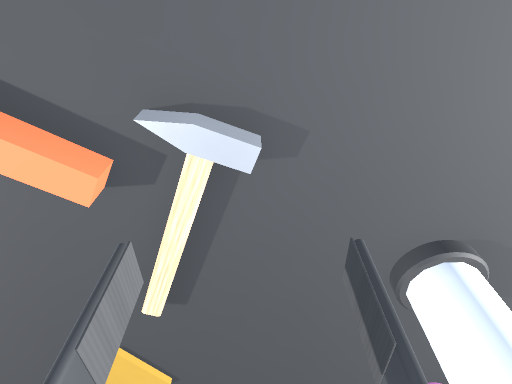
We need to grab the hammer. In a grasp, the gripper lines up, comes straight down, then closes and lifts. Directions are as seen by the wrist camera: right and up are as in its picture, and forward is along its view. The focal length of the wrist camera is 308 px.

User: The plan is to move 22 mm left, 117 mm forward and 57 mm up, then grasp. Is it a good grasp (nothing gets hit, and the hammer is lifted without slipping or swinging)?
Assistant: Yes.
